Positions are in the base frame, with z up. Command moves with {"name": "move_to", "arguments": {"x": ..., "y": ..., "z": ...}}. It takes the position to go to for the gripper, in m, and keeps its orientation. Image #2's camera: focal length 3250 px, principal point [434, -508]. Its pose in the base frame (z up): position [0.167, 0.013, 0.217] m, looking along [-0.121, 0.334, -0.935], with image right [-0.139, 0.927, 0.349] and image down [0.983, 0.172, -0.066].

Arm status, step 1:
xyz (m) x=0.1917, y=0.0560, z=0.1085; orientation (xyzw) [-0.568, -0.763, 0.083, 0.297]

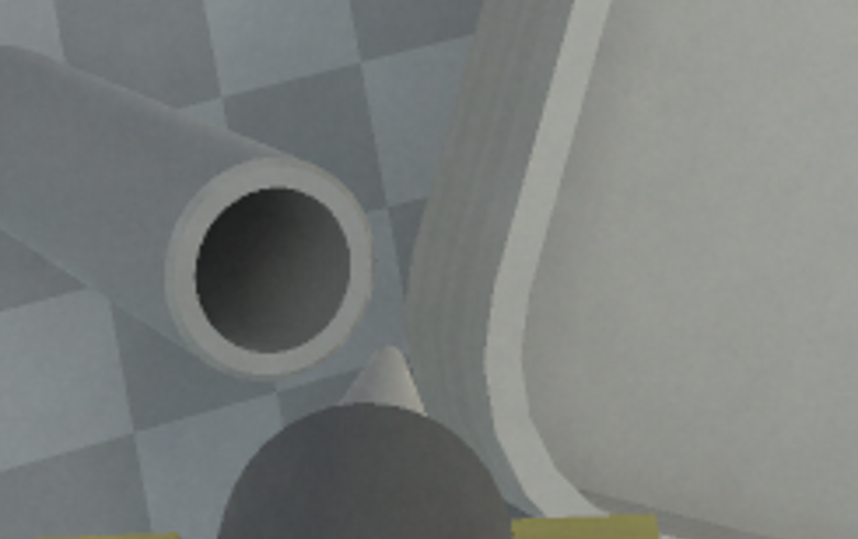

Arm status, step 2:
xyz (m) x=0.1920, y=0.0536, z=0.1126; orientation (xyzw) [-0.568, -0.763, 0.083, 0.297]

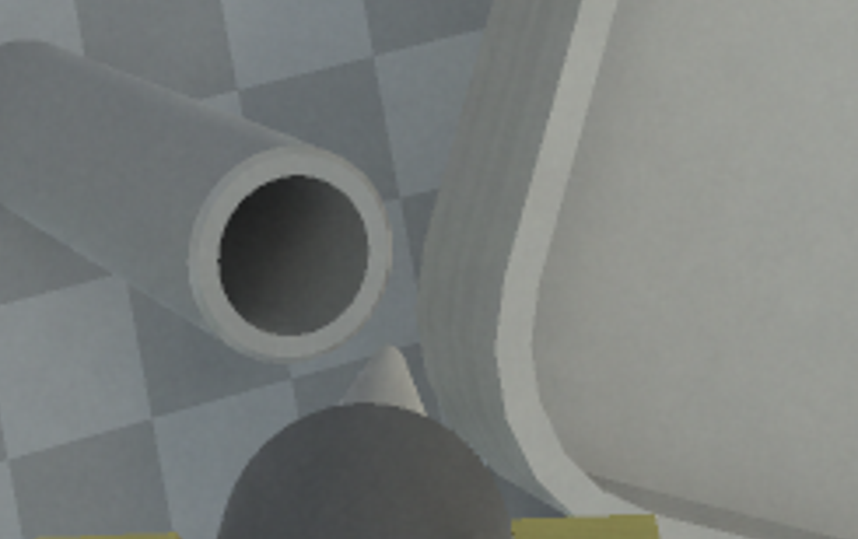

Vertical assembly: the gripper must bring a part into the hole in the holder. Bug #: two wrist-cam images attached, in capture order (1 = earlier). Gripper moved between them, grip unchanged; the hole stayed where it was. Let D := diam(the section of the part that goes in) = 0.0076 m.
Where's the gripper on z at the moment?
0.1126
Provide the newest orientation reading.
[-0.568, -0.763, 0.083, 0.297]
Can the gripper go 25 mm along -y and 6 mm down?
{"name": "move_to", "arguments": {"x": 0.1920, "y": 0.0286, "z": 0.1066}}
